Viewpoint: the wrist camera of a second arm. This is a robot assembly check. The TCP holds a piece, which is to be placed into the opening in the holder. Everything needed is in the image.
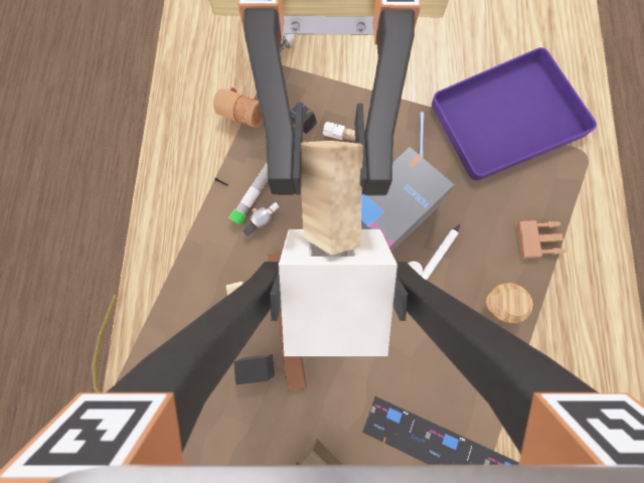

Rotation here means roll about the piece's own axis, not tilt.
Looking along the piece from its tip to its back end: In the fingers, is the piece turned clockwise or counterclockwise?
Clockwise

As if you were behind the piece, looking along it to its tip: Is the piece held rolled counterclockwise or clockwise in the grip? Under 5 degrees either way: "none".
Counterclockwise

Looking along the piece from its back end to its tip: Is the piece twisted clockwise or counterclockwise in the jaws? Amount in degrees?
Counterclockwise, 31 degrees
